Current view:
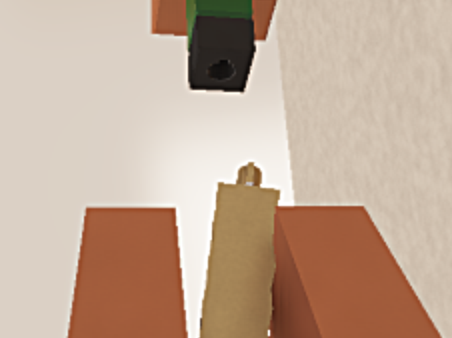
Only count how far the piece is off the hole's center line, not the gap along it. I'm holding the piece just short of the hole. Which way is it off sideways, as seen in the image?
Right.

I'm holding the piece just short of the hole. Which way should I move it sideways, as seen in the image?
Left.

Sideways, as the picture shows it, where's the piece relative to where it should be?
Too far right

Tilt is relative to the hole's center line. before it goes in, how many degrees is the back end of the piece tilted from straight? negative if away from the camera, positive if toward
+6°

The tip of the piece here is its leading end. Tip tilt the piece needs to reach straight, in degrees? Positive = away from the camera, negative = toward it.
-6°

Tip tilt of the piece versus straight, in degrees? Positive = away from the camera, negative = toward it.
+6°

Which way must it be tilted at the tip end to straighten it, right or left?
left

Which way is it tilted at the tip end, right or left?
right

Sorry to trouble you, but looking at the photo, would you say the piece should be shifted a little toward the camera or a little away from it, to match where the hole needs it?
toward

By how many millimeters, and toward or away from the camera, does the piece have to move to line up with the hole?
1 mm toward the camera.
